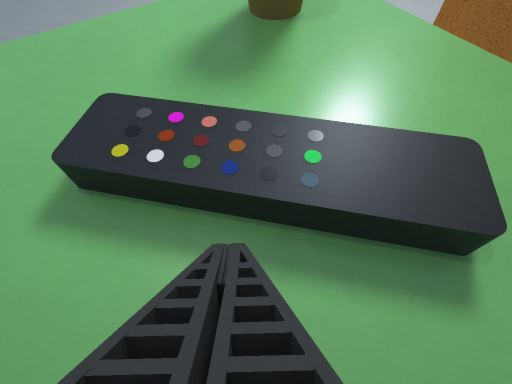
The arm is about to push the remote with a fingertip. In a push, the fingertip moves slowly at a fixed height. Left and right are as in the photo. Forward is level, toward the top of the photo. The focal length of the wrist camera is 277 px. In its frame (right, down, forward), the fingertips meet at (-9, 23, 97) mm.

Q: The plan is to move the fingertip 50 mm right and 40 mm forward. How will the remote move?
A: It slides, and turns counterclockwise by about 20° (seen from above).
